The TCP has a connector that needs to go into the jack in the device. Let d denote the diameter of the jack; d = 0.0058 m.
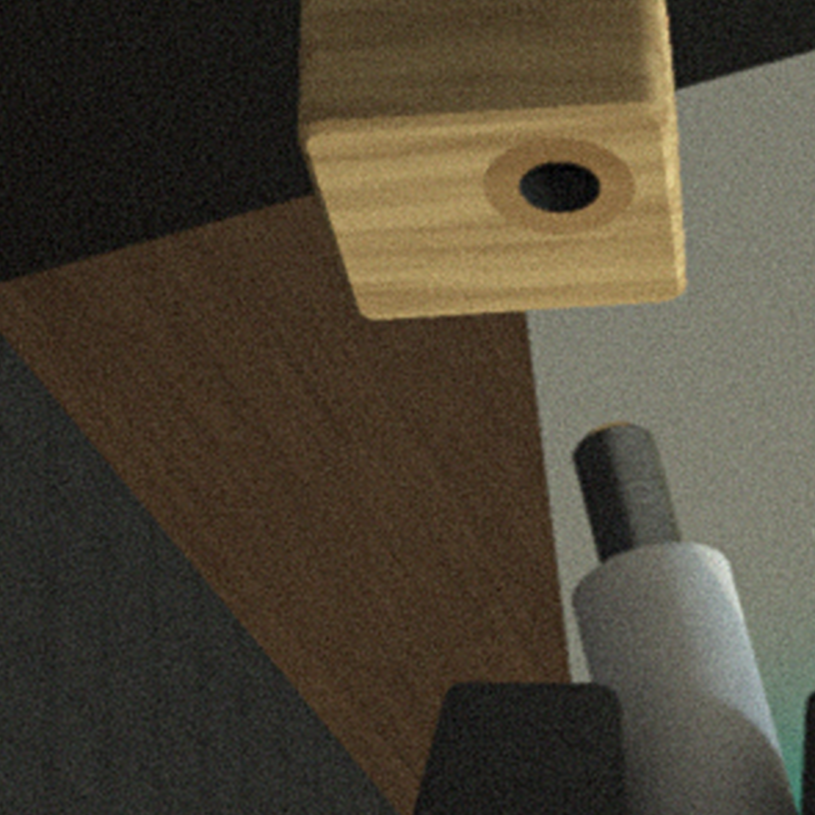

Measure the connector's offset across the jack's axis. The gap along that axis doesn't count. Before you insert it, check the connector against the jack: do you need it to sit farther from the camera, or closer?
Farther
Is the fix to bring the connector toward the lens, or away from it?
Away from the lens, 5.8 mm.
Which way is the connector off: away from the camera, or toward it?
toward
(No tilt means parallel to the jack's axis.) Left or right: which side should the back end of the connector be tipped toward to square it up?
Left
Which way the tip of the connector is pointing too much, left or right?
It points too much to the left.
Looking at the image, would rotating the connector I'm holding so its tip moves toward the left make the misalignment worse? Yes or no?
Yes
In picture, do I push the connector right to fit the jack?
No
